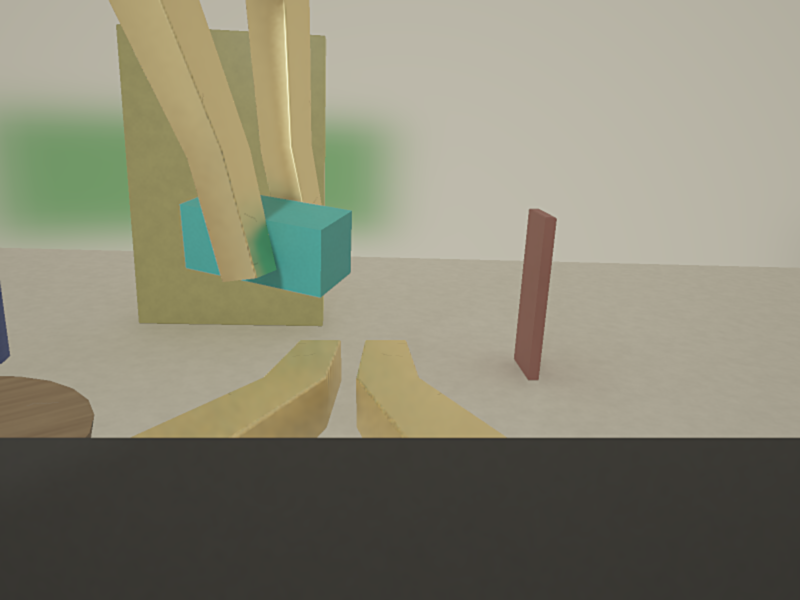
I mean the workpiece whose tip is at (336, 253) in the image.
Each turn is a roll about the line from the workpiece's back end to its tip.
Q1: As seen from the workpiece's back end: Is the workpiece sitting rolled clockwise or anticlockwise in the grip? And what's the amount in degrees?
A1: clockwise, 8 deg
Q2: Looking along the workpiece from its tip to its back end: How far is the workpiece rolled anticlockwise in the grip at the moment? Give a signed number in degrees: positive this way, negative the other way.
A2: 8
